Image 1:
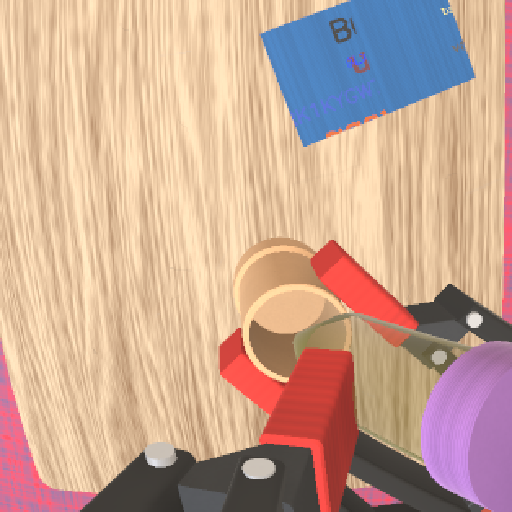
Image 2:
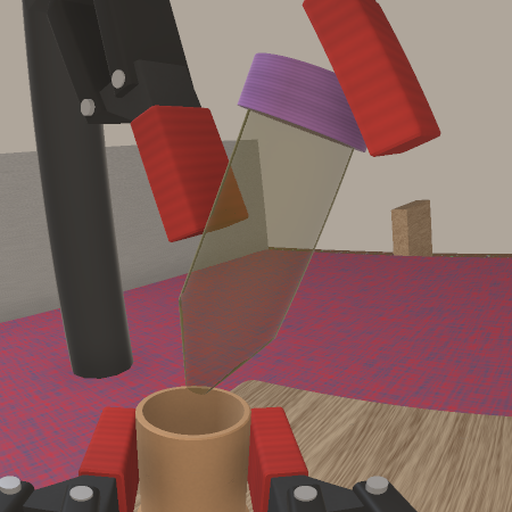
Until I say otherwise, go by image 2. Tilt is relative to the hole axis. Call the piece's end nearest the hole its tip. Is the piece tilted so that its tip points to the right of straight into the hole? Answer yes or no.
no
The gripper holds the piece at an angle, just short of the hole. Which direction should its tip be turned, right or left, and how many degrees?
Right, 19 degrees
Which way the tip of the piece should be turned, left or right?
It should be turned to the right.
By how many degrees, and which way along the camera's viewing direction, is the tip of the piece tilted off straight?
10° away from the camera
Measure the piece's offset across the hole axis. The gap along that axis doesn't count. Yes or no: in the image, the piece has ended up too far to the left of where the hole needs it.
No
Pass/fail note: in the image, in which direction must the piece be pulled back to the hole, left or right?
Left
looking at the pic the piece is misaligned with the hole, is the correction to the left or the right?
to the left
